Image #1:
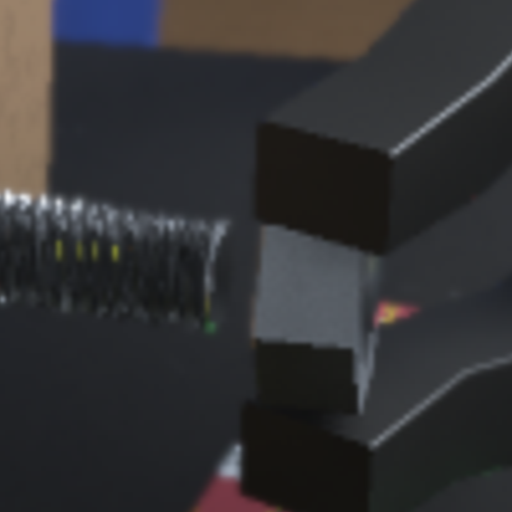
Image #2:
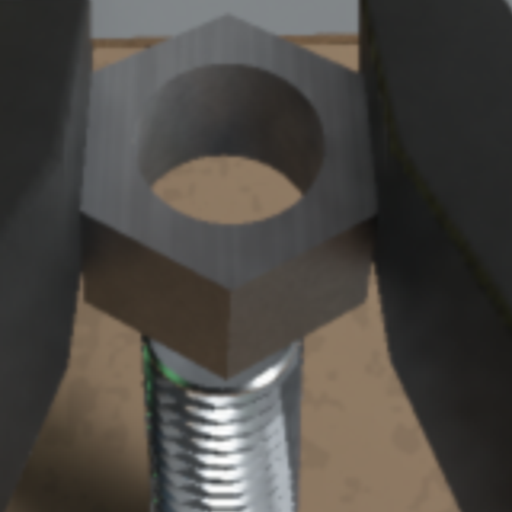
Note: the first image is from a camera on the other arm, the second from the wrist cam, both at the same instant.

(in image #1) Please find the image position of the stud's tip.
[222, 277]
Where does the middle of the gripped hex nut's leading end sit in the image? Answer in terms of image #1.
[269, 292]
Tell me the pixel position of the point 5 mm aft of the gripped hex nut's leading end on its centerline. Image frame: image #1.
[327, 298]
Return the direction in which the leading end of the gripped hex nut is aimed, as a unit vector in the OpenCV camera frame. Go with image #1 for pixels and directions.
[-0.97, -0.05, 0.22]
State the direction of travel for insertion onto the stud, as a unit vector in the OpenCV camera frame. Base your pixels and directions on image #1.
[-0.97, -0.09, 0.23]
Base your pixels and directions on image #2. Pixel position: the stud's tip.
[221, 314]
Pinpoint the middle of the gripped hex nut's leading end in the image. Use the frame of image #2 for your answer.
[224, 232]
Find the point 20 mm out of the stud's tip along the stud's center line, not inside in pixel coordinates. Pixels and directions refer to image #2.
[218, 86]
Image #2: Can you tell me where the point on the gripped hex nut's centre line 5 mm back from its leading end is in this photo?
[227, 179]
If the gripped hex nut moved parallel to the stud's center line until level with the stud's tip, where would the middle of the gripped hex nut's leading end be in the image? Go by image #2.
[225, 280]
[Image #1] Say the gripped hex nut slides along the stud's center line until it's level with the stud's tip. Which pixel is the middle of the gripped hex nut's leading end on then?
[216, 285]
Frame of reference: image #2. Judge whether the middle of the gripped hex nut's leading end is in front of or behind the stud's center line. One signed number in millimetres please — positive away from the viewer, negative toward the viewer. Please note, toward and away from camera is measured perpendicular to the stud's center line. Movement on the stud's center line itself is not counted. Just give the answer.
2
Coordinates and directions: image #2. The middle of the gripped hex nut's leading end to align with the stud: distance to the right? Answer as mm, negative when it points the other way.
0
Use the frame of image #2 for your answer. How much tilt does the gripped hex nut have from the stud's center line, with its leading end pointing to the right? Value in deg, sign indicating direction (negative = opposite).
-2
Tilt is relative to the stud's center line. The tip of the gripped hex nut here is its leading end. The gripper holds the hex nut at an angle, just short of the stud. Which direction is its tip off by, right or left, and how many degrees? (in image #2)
Left, 2 degrees
